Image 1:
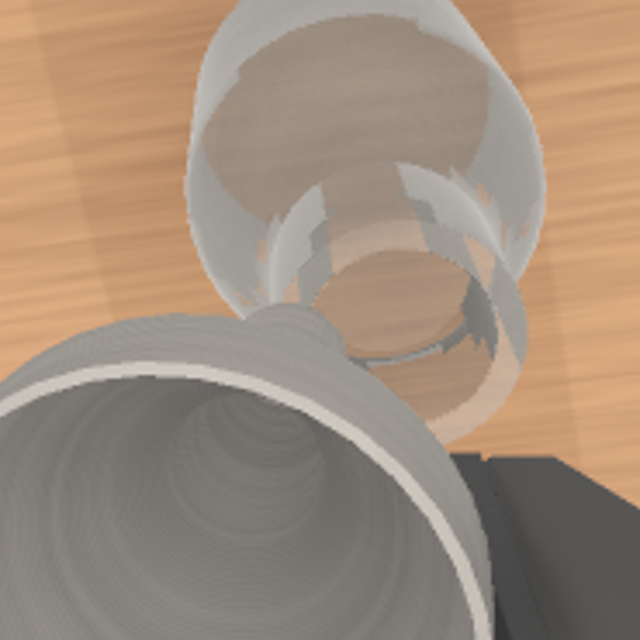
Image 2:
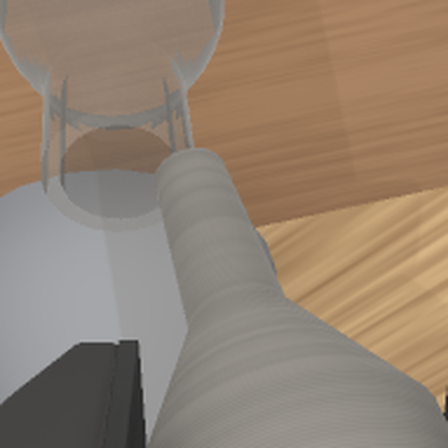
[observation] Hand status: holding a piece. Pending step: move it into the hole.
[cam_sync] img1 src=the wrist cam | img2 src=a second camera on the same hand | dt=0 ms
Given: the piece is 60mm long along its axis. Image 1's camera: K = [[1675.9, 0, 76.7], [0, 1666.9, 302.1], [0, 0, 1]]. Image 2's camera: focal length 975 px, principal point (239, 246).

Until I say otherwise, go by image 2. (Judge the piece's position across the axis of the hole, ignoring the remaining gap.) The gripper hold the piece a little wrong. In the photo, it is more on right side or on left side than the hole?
Right side
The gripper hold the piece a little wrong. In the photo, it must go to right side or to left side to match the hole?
Left side
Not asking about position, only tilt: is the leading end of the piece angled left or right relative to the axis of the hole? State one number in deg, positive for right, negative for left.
-8
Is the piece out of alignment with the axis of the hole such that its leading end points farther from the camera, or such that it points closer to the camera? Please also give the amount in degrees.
closer, 4°
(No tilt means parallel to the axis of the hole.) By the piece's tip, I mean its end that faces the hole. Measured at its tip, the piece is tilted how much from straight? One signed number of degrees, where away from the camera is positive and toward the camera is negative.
-4°
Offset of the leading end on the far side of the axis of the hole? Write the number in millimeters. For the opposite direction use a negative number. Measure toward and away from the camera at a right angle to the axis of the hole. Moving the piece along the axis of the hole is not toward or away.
-0.9
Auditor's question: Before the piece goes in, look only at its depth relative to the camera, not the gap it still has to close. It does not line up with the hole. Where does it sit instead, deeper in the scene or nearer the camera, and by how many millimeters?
Nearer the camera, 0.9 mm
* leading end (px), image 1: (288, 358)
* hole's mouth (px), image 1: (400, 339)
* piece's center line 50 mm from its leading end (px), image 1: (199, 587)
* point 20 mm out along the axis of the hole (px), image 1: (421, 425)
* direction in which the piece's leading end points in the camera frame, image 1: [0.23, -0.26, 0.94]
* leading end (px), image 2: (189, 175)
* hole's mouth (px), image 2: (119, 174)
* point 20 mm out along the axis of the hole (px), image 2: (124, 267)
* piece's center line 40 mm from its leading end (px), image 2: (265, 395)
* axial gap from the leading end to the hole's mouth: 3.0 mm
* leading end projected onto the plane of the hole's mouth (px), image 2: (188, 163)
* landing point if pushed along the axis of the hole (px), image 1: (287, 346)
